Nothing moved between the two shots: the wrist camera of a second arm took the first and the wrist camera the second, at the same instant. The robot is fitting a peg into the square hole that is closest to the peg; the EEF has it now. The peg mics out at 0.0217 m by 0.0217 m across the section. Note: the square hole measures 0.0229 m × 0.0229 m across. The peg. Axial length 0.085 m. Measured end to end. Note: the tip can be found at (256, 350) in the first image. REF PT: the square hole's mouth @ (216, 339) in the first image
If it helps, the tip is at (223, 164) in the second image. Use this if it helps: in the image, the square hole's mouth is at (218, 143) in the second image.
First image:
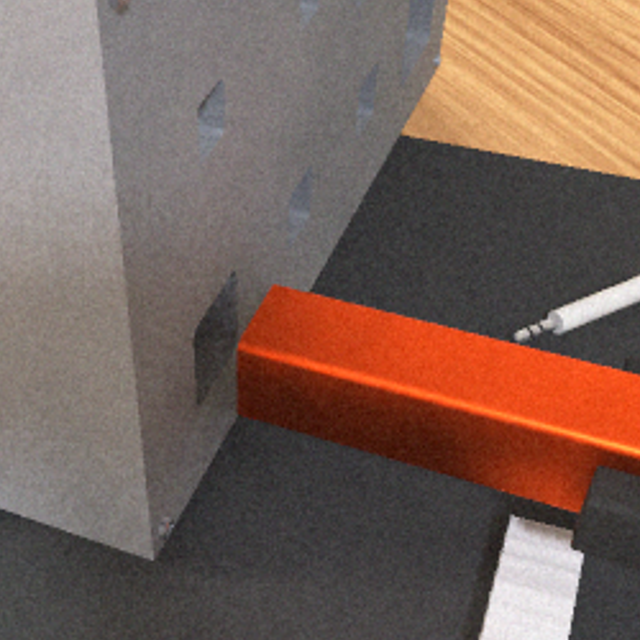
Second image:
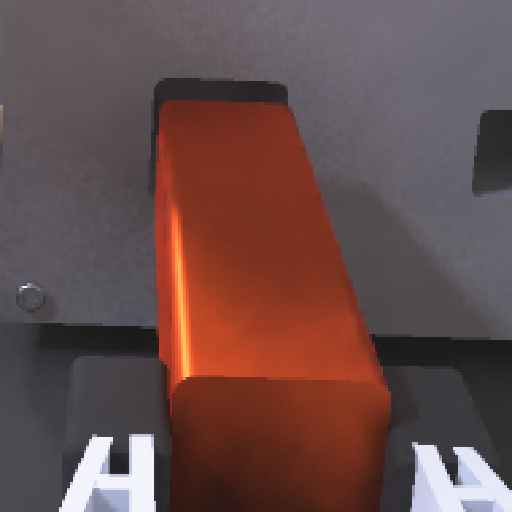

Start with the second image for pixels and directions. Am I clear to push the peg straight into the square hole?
Yes. It's lined up and straight, so push it straight in.
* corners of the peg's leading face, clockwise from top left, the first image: (275, 279), (273, 355), (237, 418), (237, 343)
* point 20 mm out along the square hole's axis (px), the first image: (302, 363)
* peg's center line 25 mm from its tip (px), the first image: (367, 380)
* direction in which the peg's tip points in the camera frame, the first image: [-0.91, -0.29, 0.29]
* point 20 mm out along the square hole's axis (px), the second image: (225, 188)
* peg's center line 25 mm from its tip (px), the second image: (234, 227)
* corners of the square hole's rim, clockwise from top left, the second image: (154, 76), (290, 82), (280, 208), (148, 203)
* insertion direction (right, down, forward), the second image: [-0.01, -0.29, 0.96]
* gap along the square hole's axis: 9.3 mm
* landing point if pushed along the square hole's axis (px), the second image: (220, 144)
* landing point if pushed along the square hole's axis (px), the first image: (216, 339)
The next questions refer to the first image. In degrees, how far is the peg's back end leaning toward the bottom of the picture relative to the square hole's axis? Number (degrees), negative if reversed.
0
